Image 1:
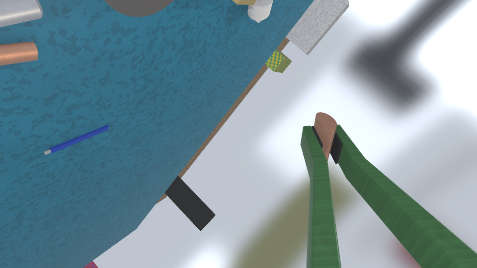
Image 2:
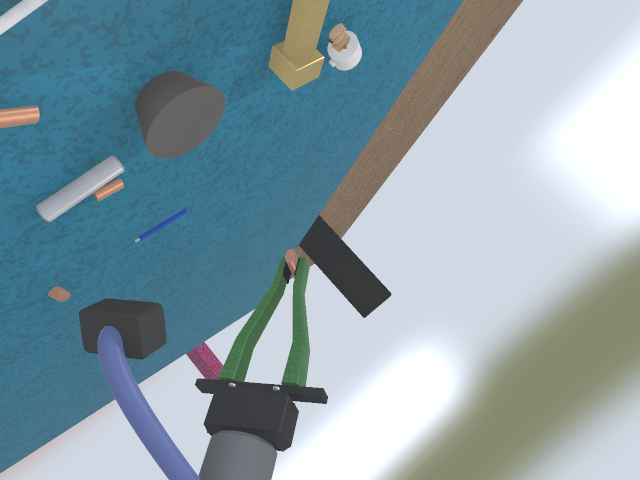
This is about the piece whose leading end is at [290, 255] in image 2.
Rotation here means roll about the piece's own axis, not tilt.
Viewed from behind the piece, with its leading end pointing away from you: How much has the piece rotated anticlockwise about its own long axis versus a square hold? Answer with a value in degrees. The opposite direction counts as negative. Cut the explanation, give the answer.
-12
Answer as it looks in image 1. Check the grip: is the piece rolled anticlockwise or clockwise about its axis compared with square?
Anticlockwise
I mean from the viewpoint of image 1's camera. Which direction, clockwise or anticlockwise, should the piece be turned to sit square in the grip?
Clockwise
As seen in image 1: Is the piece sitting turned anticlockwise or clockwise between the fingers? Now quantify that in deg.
Anticlockwise, 12 deg
